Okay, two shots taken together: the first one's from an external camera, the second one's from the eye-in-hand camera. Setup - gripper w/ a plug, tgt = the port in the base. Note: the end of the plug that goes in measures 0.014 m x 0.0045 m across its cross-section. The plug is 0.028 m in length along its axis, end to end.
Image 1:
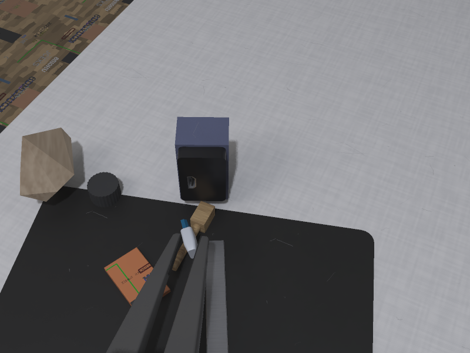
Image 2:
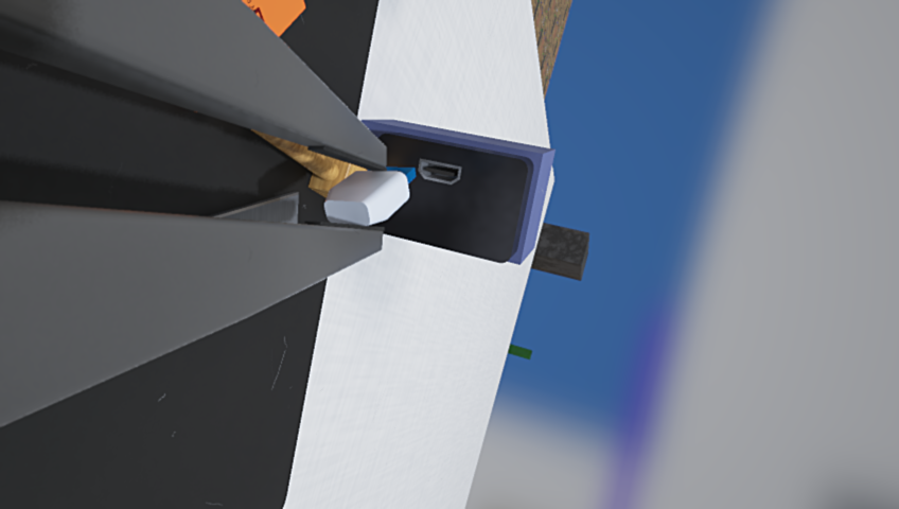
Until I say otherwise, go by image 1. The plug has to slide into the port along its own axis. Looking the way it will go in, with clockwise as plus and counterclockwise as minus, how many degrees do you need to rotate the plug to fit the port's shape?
+11°
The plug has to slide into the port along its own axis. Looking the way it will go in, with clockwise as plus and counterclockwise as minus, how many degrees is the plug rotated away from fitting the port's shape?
-11°
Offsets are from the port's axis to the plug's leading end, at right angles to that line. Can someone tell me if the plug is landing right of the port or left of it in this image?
It's landing left of it.
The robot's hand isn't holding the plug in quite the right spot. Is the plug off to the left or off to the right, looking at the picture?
It's off to the left.
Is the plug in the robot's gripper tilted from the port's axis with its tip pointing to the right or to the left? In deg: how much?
left, 16°
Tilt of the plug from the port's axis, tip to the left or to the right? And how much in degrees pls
left, 16°
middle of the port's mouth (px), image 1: [191, 182]
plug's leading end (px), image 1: [185, 223]
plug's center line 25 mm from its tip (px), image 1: [192, 250]
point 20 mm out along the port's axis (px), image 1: [190, 202]
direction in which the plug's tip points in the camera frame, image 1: [-0.27, -0.76, 0.59]
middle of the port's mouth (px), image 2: [439, 172]
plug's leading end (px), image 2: [394, 174]
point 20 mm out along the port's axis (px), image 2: [418, 177]
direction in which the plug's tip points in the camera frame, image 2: [0.37, -0.47, 0.80]
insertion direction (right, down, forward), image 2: [0.33, -0.22, 0.92]
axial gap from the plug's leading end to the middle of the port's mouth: 41 mm
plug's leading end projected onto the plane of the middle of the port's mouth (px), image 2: [440, 163]
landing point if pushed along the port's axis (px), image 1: [187, 182]
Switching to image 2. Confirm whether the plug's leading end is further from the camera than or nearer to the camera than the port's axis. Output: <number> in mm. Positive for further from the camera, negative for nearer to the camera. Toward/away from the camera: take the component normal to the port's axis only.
-1
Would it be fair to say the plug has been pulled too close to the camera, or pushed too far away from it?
pulled
